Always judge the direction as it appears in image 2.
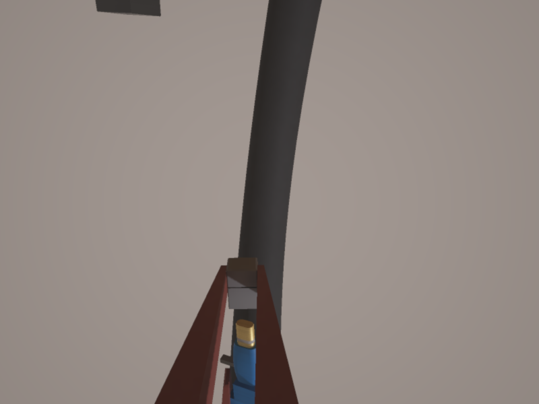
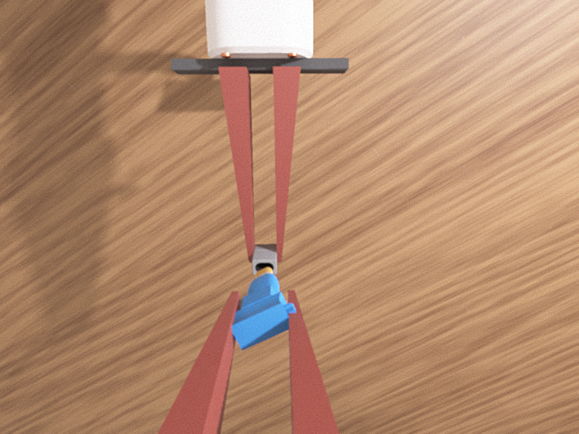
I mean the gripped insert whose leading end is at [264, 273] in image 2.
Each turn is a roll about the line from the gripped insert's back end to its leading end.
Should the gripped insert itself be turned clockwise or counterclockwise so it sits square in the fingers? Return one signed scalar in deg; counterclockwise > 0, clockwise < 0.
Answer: -24
